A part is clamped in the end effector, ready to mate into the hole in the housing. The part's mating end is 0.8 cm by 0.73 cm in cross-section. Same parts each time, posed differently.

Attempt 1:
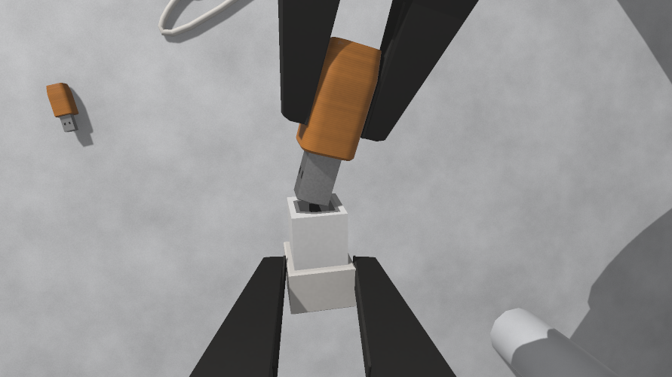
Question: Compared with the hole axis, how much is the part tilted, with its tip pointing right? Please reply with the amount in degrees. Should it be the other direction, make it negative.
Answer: -17
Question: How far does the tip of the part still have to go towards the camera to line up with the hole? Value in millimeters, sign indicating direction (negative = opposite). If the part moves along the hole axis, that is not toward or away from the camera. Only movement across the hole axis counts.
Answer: 0
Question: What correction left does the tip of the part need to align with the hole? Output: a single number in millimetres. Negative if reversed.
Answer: -1
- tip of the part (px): (309, 197)

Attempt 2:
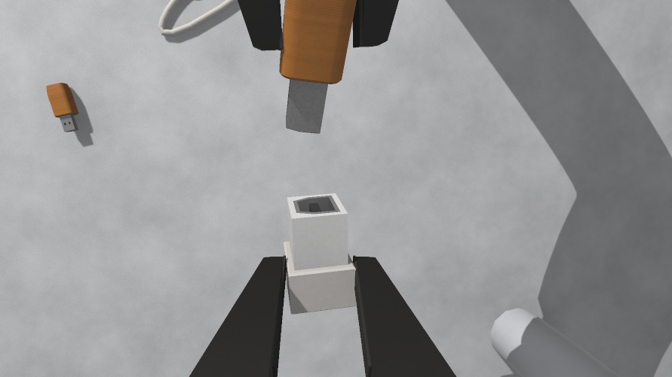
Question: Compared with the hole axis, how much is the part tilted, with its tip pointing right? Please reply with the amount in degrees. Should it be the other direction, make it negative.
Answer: -9
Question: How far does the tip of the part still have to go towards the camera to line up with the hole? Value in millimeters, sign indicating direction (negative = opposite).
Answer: 0
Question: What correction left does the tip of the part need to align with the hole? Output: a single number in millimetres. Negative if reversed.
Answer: -2
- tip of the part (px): (302, 124)
